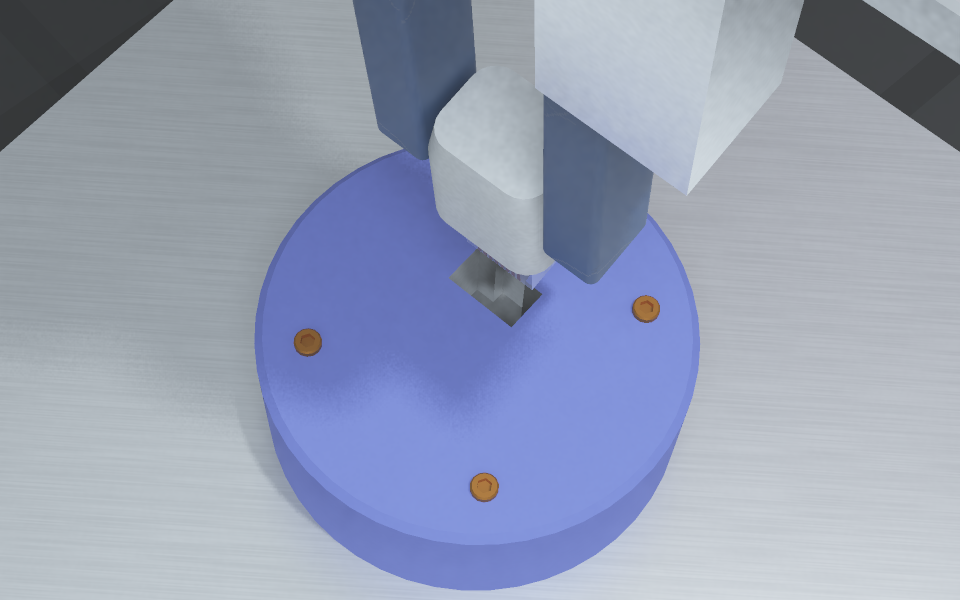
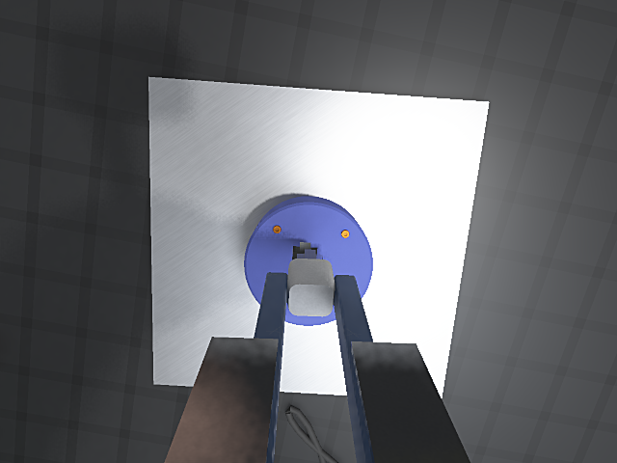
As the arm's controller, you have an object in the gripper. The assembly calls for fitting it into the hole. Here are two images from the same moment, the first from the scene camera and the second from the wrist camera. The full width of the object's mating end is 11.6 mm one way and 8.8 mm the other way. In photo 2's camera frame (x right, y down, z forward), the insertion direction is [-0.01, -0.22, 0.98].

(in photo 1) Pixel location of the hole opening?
(495, 286)

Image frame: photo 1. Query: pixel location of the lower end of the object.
(514, 249)

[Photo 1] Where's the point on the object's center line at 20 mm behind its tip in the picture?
(512, 191)

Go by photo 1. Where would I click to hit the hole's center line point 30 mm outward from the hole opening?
(503, 186)

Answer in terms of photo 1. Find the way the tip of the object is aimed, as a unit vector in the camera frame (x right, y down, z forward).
[0.03, 0.34, 0.94]

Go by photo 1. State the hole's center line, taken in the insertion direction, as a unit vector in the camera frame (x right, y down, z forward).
[-0.03, 0.43, 0.90]

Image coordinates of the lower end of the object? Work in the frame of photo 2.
(309, 260)

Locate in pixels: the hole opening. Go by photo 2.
(304, 253)

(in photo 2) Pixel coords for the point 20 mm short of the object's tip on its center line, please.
(310, 279)

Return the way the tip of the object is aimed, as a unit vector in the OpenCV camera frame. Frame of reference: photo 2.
[-0.01, -0.32, 0.95]

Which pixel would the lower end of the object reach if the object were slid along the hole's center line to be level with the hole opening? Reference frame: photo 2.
(309, 252)

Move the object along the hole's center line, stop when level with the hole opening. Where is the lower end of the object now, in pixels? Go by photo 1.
(510, 291)

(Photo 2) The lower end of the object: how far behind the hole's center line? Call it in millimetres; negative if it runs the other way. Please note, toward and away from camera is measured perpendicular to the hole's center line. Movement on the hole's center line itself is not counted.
-0.6

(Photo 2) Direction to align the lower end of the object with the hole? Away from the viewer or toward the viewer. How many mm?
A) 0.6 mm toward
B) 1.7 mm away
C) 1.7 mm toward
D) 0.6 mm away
D

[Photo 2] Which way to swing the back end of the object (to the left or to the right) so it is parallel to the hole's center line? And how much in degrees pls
0°

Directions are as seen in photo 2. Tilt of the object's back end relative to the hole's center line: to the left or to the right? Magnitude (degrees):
0°

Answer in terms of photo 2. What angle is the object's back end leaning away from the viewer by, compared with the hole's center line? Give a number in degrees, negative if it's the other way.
6

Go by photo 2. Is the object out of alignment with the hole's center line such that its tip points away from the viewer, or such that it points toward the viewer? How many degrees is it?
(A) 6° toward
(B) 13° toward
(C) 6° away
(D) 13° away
A

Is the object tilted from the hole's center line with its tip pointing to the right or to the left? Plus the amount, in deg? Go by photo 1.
3° right

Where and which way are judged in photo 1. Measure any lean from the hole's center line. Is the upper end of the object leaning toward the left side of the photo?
Yes
